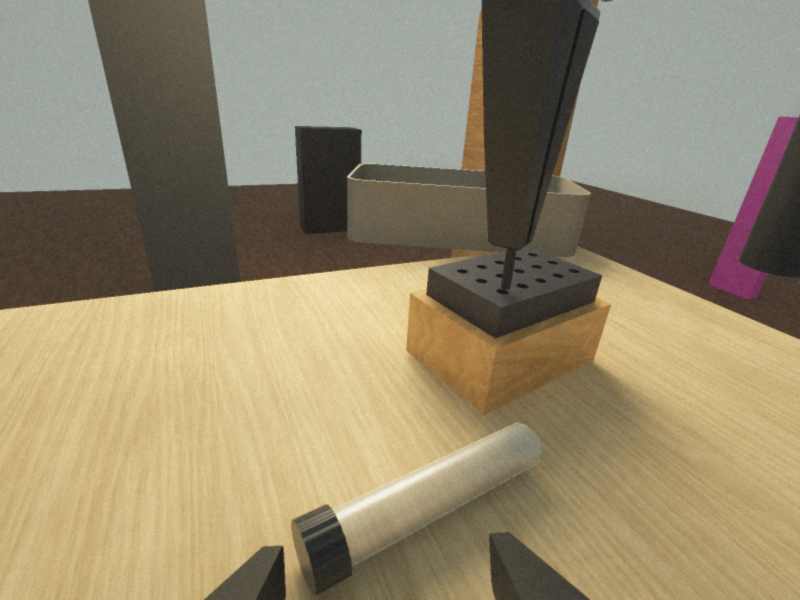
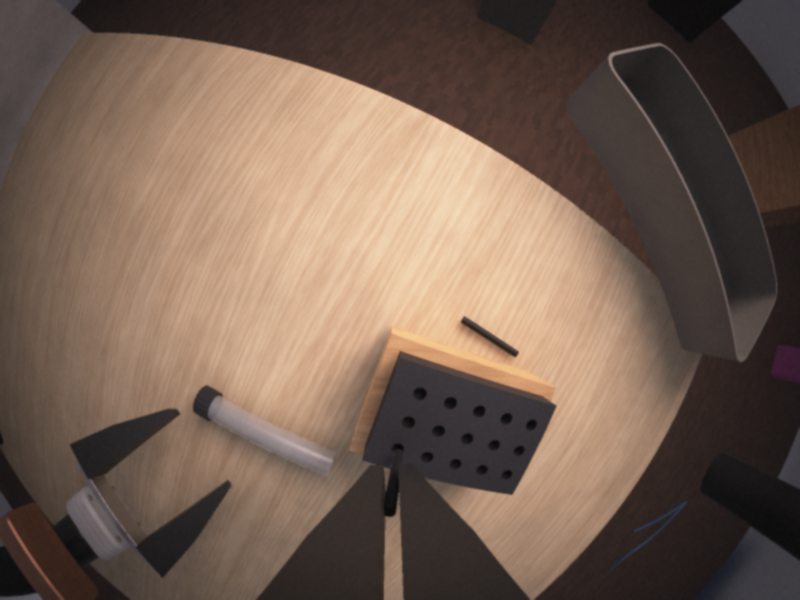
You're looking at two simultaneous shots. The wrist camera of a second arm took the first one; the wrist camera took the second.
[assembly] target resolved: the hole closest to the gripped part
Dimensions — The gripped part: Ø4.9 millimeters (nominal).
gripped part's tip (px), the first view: (505, 287)
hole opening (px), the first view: (502, 291)
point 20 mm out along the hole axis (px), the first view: (509, 255)
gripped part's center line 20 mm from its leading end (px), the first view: (511, 251)
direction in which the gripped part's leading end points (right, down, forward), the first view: [-0.01, 0.86, 0.51]
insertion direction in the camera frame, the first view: [-0.05, 0.90, 0.44]
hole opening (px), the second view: (397, 449)
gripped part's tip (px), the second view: (398, 453)
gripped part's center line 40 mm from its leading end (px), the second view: (390, 504)
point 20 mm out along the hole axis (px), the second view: (398, 470)
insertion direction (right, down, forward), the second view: [-0.02, -0.02, 1.00]
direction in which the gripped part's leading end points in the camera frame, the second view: [0.07, -0.03, 1.00]
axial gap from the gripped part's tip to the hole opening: 2.7 mm
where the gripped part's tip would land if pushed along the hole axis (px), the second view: (398, 451)
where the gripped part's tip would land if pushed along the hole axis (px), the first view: (504, 292)
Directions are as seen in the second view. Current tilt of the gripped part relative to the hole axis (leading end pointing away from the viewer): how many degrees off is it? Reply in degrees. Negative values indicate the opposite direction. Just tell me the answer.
0
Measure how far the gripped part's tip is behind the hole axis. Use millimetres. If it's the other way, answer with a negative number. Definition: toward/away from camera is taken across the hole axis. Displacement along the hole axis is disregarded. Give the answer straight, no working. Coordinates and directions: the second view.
1.1
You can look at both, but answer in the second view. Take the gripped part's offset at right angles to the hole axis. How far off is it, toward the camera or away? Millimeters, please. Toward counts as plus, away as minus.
-1.1 mm
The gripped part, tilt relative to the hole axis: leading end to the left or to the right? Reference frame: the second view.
right
